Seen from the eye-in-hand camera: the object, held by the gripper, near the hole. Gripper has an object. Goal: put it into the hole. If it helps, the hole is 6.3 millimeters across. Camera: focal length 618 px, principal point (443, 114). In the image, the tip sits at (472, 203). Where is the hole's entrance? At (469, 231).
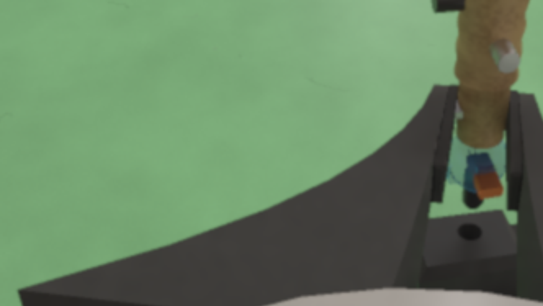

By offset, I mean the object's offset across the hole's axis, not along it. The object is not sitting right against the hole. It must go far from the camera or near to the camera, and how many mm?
Near to the camera, by 4.3 mm.
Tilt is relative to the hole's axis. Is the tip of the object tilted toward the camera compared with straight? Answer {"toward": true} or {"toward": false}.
{"toward": false}
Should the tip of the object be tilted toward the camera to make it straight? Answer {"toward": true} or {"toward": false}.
{"toward": true}
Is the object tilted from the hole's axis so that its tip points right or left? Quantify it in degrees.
0°
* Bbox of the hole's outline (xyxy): [457, 223, 482, 240]
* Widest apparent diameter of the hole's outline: 26 px
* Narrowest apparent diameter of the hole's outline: 17 px
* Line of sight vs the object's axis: 43°
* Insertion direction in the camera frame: [-0.06, 0.85, 0.52]
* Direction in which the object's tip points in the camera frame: [-0.04, 0.77, 0.64]
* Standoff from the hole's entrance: 5.4 mm
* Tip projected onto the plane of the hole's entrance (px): (470, 220)
